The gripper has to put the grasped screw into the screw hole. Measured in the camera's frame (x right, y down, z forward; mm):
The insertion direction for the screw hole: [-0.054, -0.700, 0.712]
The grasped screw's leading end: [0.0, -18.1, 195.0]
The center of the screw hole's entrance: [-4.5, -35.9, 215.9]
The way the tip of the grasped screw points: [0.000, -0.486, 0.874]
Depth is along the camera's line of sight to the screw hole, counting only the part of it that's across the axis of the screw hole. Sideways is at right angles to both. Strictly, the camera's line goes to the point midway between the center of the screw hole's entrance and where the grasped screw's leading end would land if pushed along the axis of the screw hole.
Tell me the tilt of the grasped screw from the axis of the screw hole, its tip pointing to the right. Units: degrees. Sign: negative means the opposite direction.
2

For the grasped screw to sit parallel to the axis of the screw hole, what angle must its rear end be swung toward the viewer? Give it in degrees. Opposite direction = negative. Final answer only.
-16

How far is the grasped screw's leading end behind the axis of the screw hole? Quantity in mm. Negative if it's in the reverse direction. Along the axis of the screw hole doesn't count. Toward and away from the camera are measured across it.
-2
